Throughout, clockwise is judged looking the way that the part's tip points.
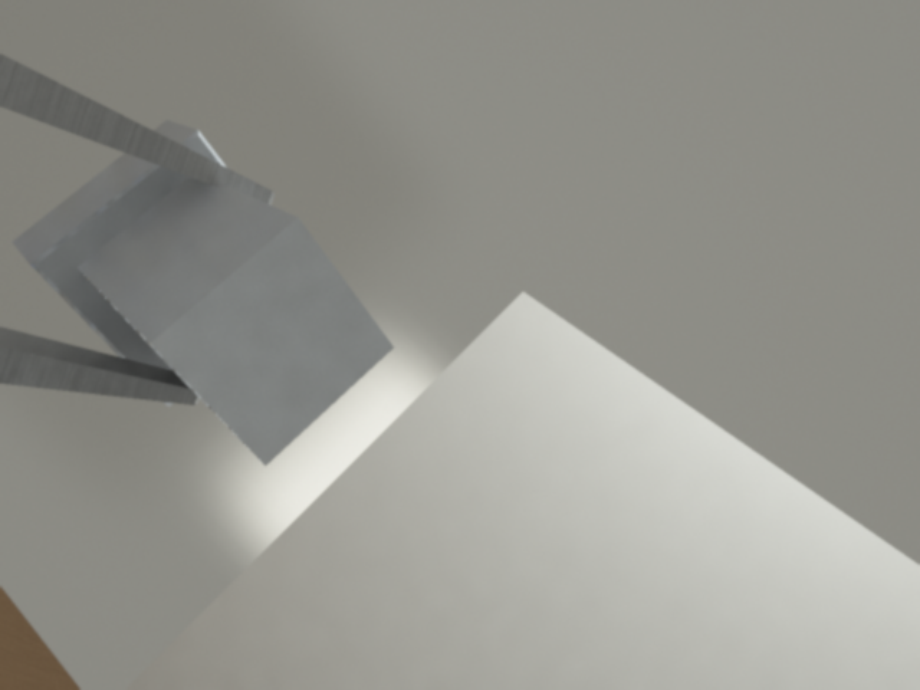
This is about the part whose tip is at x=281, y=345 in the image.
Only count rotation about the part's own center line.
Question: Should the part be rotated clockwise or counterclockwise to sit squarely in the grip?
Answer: Clockwise
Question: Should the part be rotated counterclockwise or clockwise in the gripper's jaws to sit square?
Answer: Clockwise
